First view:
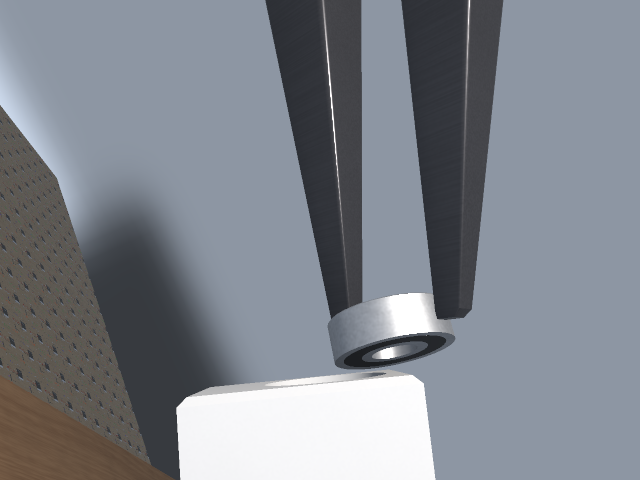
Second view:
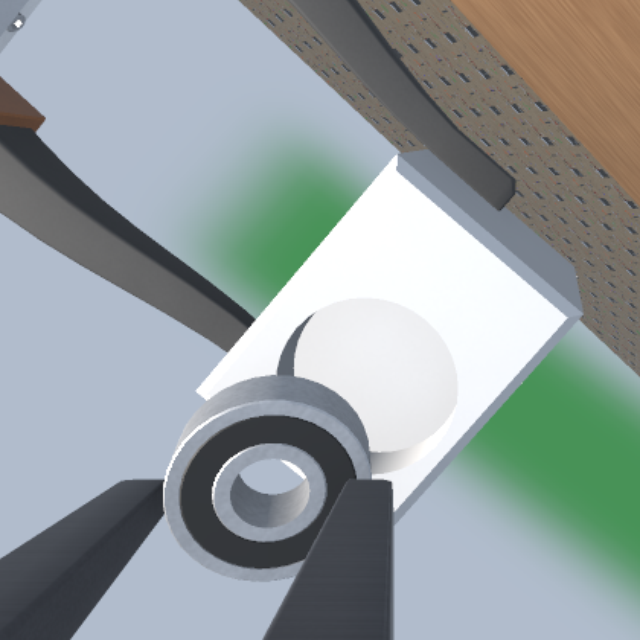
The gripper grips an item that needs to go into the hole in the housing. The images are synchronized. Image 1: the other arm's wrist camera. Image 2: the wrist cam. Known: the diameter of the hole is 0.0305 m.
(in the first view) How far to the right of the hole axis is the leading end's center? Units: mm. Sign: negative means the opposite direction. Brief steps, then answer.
Leading end at [394, 352], hole at [325, 379]
Gap along the axis ≈ 5.0 mm
Pushed straight in, it lands at [397, 372]
Its miss has a component of 72.2 px right
Scale that way ≈ 4.06 px/mm
Offset = 72.2 / 4.06 = 17.8 mm
Final answer: +17.8
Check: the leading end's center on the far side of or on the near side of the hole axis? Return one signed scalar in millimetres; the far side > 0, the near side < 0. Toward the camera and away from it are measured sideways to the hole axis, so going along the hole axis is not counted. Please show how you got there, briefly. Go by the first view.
The first view: leading end at [394, 352], hole at [325, 379]
The second view: leading end at [275, 462], hole at [366, 387]
Let g be the gap along the axis, d the offset away from the first view's camera, and s the offset to the right in the first view
s ≈ 17.8 mm
In the first view it looks 4.8 mm out along the axis: 1.0 g + 0.05 d = 4.8
In the second view it looks -5.2 mm across the axis (right is positive): 0.98 d - 0.19 s = -5.2
Solving: g = 4.9 mm, d = -1.9 mm
Final answer: -1.9
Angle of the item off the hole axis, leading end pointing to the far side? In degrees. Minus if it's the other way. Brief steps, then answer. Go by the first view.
If it were straight, the item would be seen about 89° from end-on
It's seen about 103° from end-on
Its rear end leans 103 - 89 = 14° to the far side, so its leading end points to the near side
Final answer: -14
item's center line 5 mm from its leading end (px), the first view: [390, 332]
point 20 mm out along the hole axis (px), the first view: [317, 298]
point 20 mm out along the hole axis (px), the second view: [336, 430]
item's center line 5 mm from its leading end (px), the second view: [272, 477]
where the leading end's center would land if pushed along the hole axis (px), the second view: [284, 450]
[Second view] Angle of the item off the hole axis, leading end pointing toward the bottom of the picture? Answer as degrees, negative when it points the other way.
-6
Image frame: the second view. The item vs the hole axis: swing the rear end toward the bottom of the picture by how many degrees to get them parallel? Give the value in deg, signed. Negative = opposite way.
-6
